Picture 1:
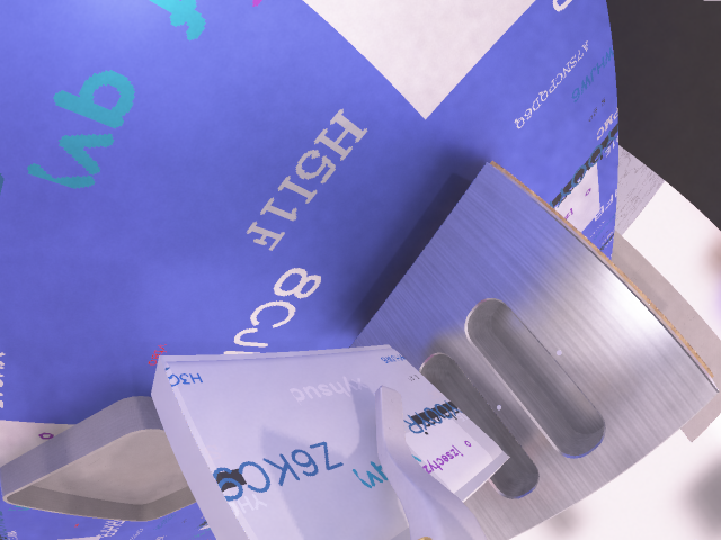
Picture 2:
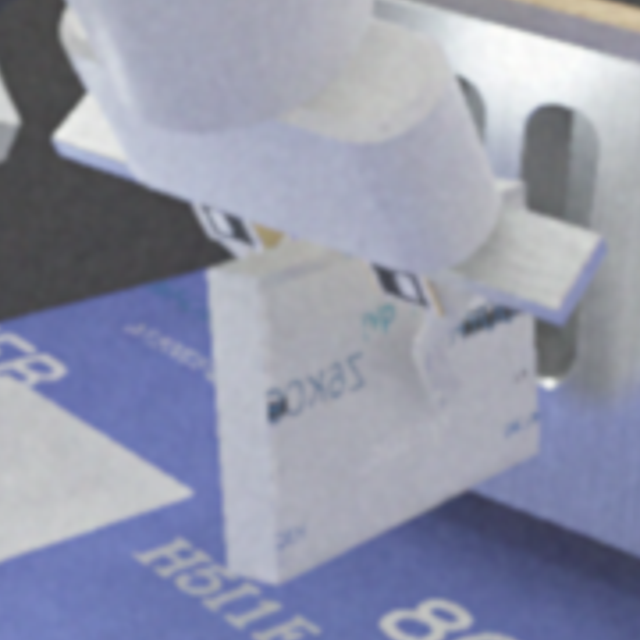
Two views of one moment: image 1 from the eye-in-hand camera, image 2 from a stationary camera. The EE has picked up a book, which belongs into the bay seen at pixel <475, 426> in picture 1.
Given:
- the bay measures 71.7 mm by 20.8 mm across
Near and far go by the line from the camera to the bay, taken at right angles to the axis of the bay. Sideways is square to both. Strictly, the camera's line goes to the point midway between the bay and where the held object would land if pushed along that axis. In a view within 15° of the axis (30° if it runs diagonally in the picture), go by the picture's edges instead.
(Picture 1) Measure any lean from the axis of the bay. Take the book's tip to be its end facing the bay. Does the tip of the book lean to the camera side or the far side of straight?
It leans to the far side, by 5°.
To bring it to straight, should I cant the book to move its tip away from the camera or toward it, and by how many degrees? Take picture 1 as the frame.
Tip toward the camera, 5°
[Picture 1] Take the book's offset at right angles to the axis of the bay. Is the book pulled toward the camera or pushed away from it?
pushed
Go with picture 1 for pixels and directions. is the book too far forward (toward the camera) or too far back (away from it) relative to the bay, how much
too far back, 2.5 mm
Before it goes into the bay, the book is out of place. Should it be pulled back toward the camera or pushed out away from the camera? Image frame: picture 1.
Pulled back
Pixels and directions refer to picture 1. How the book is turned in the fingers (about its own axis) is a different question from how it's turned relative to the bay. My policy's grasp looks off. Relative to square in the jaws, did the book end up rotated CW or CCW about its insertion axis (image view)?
CCW
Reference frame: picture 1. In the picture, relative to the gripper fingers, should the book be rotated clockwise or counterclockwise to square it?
It should be rotated clockwise.
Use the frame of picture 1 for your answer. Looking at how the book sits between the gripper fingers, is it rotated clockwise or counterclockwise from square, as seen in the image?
Counterclockwise
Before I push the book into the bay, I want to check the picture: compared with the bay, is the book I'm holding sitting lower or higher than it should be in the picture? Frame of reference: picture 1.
higher
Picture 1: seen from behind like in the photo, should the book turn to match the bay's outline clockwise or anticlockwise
clockwise
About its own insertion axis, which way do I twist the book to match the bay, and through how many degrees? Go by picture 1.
Clockwise, through 11 degrees.
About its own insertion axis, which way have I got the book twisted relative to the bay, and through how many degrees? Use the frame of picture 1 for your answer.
Counterclockwise, through 11 degrees.
